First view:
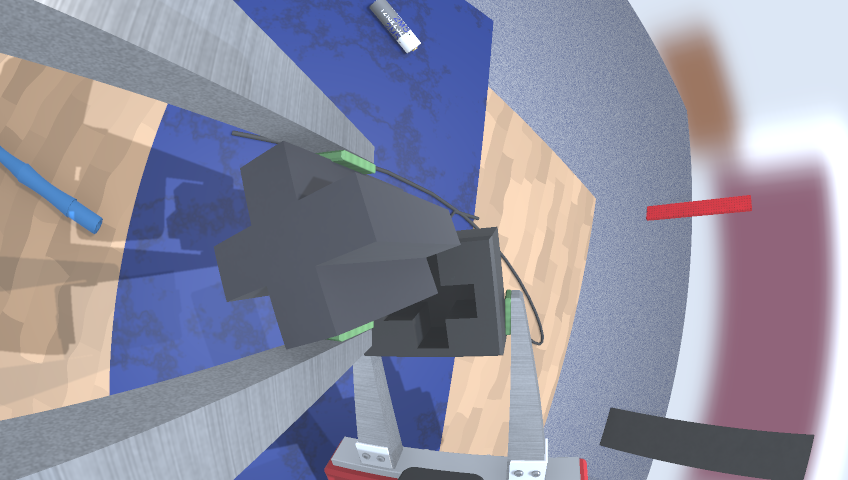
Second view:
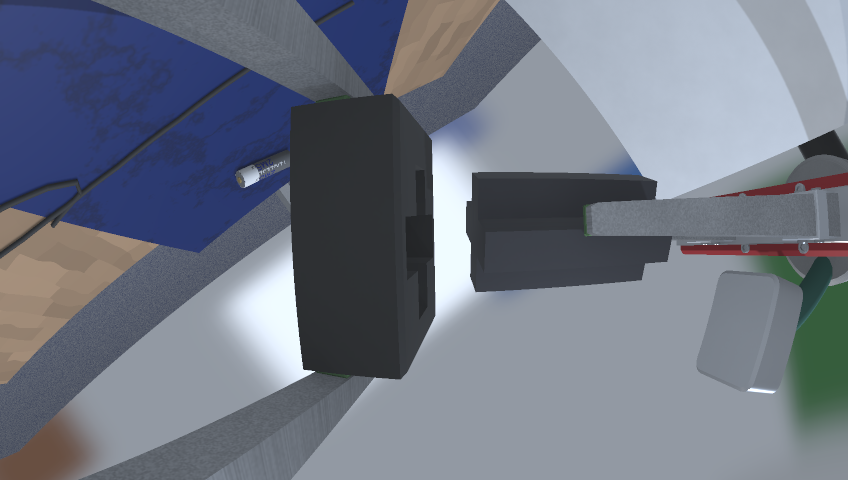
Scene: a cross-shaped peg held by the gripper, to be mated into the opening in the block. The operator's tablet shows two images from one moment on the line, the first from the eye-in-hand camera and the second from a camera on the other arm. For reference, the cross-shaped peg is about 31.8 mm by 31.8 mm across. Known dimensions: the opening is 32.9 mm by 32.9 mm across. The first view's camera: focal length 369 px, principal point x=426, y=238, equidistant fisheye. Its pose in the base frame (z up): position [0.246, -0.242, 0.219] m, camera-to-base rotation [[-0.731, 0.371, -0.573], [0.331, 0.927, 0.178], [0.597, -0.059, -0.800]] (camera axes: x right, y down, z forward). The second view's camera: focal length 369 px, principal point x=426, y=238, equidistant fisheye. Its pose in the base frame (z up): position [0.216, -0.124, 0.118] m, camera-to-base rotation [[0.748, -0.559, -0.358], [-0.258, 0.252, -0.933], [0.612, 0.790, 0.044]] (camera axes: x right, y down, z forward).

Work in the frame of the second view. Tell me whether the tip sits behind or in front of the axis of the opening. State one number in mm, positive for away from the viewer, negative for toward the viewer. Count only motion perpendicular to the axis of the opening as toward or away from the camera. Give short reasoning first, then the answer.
The second view: tip at x=474, y=232, opening at x=422, y=241
The first view: tip at x=404, y=246, opening at x=426, y=303
Let g be the gap along the axis, d the offset away from the second view's camera, and s the offset downward in the second view
s ≈ -2.0 mm
In the second view it looks 14.4 mm out along the axis: 0.98 g + 0.17 d = 14.4
In the first view it looks -8.7 mm out along the axis: 0.43 g - 0.69 d - 0.59 s = -8.7
Solving: g = 11.0 mm, d = 21.2 mm
Answer: 21.2
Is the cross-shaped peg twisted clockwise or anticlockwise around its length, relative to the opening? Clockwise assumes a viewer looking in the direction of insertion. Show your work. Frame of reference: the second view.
Across its tip, its midline runs from x=472, y=284 to x=475, y=175
Matched to the opening, that would run from x=474, y=288 to x=472, y=174
So it's rolled about 15° anticlockwise
Answer: anticlockwise
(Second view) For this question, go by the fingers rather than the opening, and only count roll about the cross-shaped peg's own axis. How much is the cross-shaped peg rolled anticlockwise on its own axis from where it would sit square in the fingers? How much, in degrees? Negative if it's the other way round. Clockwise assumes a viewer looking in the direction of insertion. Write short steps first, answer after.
Across its tip, its midline runs from x=472, y=284 to x=475, y=175
Square in the fingers, that would run from x=475, y=289 to x=471, y=175
So it's rolled about 20° anticlockwise
Answer: 20
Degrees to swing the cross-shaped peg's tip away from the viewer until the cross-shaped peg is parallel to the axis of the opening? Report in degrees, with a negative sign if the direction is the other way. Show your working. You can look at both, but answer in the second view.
If it were straight, the cross-shaped peg would be seen about 88° from end-on
It's seen about 99° from end-on
Its rear end leans 99 - 88 = 11° away from the viewer, so its tip points toward the viewer
Answer: 11
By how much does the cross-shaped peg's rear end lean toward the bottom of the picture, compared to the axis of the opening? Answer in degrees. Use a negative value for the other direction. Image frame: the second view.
-1
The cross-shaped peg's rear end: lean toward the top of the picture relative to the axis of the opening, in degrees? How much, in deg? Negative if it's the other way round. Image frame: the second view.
1
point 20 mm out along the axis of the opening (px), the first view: x=406, y=327
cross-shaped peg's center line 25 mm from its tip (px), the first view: x=365, y=245
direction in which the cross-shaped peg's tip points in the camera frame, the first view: [0.30, 0.03, 0.95]
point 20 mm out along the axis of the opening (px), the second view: x=512, y=240
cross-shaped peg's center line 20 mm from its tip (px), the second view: x=542, y=230
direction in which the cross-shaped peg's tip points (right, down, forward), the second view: [-1.00, 0.03, -0.03]
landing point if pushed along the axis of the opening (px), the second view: x=435, y=232
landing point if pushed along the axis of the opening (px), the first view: x=415, y=240
